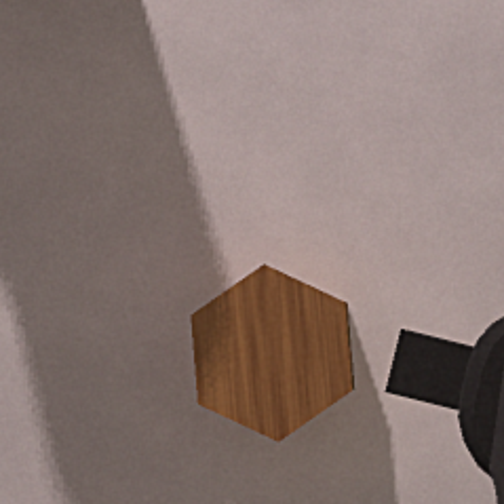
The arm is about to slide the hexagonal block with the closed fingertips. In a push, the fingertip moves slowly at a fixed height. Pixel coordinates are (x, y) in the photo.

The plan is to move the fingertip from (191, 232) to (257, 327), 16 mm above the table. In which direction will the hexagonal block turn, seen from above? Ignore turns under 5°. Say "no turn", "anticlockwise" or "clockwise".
no turn
